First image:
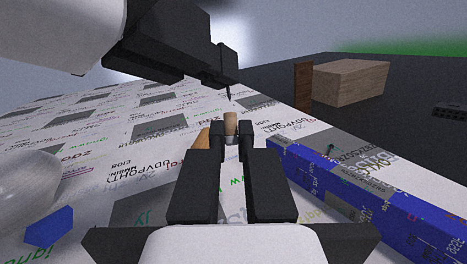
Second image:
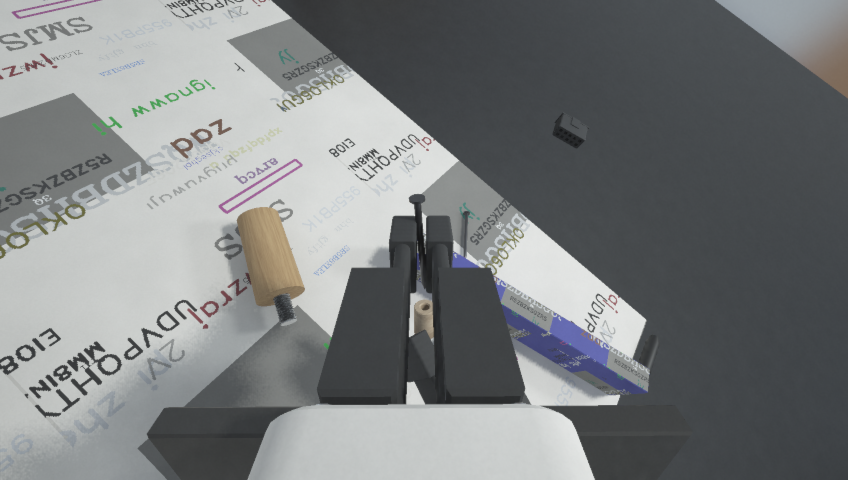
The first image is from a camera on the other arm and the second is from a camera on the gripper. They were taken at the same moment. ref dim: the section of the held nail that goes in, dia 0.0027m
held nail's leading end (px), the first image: (230, 101)
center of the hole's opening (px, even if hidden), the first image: (229, 113)
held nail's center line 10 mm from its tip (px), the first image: (227, 89)
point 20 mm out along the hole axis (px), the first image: (228, 87)
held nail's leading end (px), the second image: (424, 289)
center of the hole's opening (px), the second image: (424, 306)
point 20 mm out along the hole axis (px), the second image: (425, 271)
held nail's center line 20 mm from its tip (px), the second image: (421, 254)
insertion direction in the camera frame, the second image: [0.00, 0.85, 0.53]
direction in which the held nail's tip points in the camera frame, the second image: [0.07, 0.81, 0.59]
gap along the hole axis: 9.1 mm
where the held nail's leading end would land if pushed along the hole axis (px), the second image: (424, 304)
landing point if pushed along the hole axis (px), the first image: (230, 113)
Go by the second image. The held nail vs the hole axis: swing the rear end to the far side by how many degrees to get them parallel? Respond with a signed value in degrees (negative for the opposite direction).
4
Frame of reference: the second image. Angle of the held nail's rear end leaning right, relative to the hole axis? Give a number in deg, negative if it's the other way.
-4
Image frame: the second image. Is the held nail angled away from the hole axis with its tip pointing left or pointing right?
right
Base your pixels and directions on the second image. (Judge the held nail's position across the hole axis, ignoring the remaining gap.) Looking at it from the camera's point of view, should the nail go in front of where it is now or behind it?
front
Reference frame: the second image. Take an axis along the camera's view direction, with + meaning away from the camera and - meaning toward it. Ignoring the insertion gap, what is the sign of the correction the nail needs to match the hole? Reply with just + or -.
-
